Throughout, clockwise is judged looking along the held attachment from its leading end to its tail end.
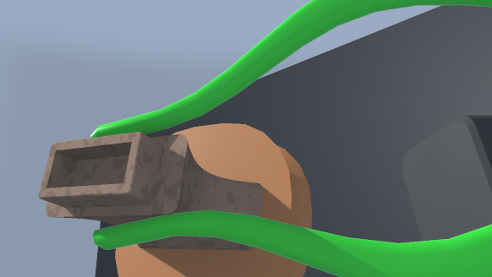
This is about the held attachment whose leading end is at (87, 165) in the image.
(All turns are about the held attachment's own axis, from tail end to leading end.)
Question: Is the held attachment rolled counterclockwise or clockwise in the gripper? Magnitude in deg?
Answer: Clockwise, 13 degrees
